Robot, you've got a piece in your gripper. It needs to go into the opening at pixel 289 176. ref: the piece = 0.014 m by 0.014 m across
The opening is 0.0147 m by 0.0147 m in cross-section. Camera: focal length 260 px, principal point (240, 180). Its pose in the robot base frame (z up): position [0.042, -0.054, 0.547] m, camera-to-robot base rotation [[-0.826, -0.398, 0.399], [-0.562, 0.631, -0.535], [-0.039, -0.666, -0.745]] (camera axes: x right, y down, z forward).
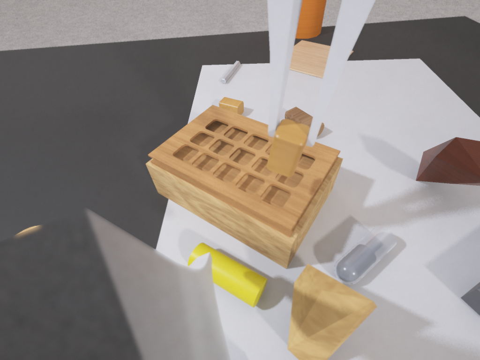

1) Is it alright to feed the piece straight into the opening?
No. Tilt the piece's upper end 8 deg left and 3 deg farther from the camera, pivoting on its tip. Roll it 12 deg clockwise, as seen from its upper end. Shift the piece 5.0 mm right and 17.4 mm farther from the camera. Then slide it straight in.
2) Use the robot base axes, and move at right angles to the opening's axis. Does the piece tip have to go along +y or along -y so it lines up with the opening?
-y
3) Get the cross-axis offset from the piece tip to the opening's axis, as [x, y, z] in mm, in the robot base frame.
[1.9, -18.0, 0.0]
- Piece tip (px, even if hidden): (282, 164)
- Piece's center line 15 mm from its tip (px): (289, 143)
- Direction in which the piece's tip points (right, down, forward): [-0.08, 0.60, 0.79]
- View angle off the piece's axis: 43 deg
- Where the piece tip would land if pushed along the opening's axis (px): (278, 197)
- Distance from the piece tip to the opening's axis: 18.1 mm
